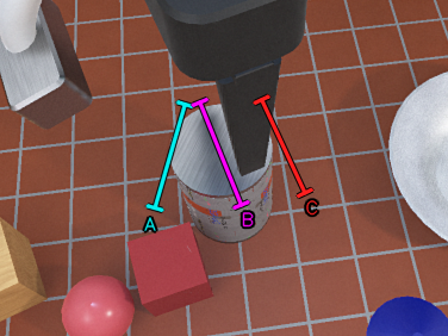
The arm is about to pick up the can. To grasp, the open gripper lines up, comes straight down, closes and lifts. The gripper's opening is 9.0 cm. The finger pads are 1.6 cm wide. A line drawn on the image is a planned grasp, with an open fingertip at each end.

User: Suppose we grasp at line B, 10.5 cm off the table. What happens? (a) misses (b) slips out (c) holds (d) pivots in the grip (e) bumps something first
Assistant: c
